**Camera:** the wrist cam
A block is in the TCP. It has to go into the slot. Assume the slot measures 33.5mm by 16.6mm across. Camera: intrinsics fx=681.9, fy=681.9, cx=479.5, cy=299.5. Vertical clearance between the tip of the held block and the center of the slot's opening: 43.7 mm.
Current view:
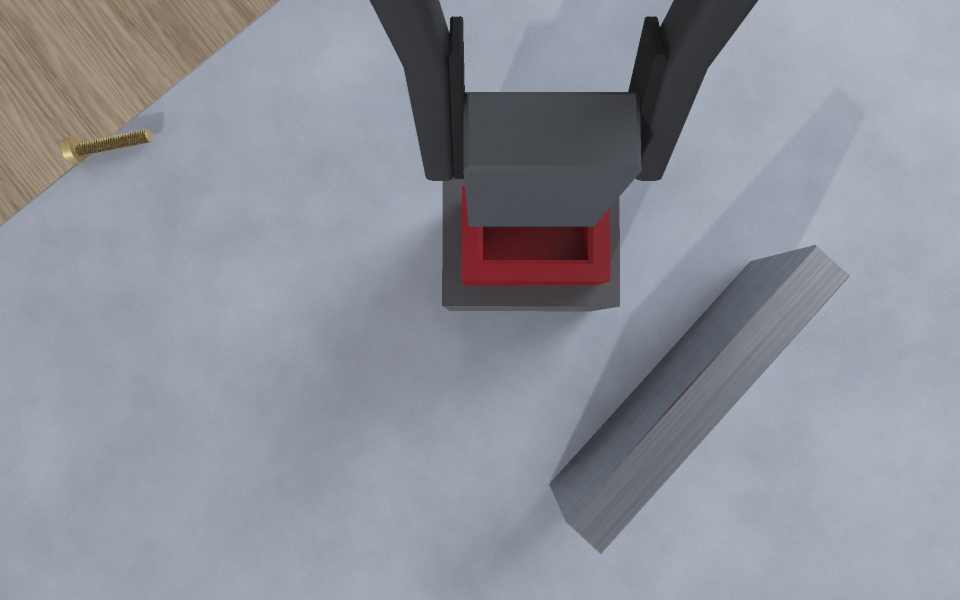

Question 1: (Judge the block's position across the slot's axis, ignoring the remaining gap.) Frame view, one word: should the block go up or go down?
down
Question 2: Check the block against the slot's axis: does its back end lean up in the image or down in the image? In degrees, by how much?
up, 2 deg
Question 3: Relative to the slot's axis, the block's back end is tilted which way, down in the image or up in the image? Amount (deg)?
up, 2 deg
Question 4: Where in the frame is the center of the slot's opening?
(536, 233)
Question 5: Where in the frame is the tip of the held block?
(530, 199)
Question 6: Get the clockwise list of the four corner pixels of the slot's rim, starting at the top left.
(483, 207), (588, 207), (589, 259), (483, 259)
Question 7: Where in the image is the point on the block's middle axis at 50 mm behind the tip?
(550, 135)
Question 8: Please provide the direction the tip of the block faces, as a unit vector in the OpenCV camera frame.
[0.00, 0.08, 1.00]
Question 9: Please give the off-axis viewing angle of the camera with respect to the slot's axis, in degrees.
9 deg
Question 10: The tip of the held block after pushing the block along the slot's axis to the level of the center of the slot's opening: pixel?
(520, 225)
